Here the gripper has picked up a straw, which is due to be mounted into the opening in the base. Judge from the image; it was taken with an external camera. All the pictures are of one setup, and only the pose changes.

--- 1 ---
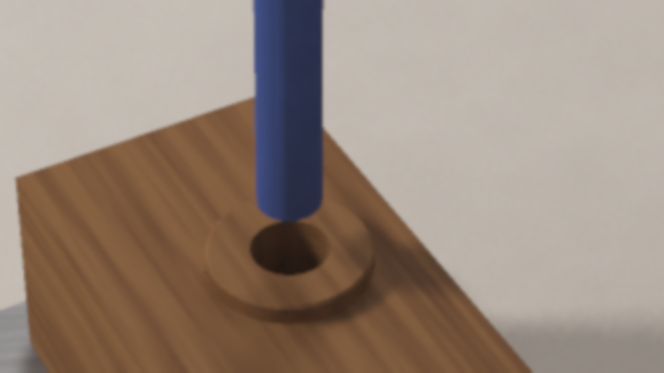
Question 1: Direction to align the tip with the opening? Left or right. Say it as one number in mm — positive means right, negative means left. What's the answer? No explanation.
0.0

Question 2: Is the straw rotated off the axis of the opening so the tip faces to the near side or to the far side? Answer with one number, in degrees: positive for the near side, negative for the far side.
0

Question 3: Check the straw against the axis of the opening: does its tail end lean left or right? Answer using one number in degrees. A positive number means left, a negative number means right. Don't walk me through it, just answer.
0

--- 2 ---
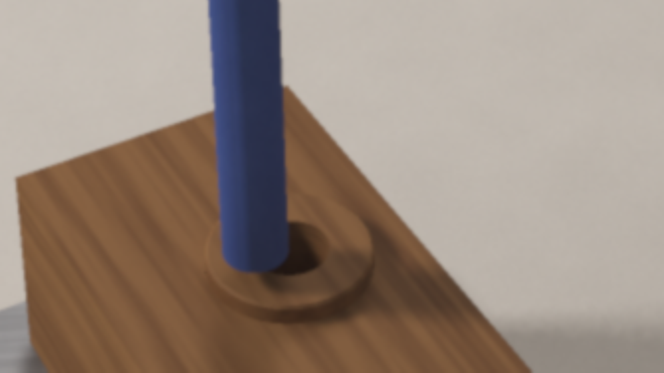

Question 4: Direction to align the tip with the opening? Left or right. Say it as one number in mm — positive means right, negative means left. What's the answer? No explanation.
4.7

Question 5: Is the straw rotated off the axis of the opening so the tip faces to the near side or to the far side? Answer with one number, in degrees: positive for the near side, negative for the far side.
-1

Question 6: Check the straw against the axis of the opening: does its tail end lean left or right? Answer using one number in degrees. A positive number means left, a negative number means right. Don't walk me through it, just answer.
1
